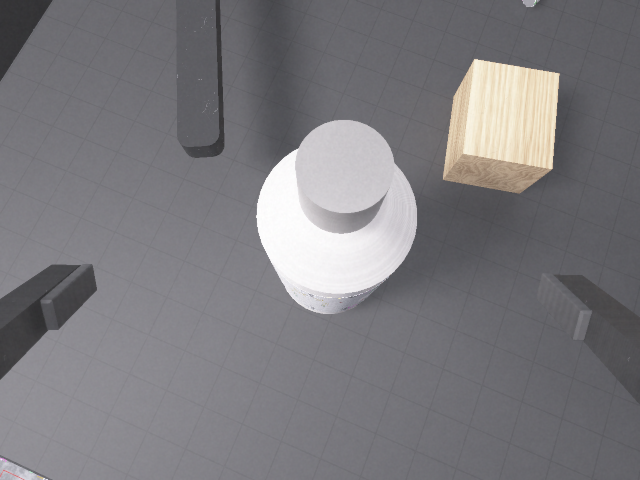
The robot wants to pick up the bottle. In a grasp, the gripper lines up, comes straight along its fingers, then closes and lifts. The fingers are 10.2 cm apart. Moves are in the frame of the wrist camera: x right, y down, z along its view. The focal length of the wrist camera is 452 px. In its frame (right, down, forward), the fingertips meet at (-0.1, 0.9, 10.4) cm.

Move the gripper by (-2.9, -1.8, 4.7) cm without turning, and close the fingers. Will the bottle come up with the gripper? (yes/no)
no
